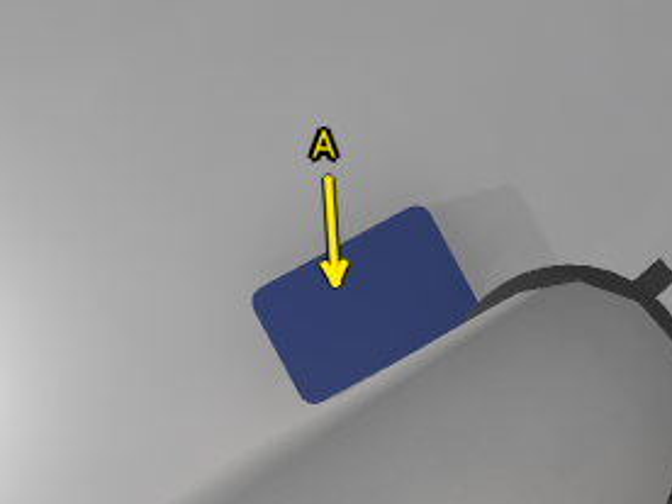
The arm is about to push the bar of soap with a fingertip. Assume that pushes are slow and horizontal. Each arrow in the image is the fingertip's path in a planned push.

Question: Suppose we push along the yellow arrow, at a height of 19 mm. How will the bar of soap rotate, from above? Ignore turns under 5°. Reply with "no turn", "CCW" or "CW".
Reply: CCW
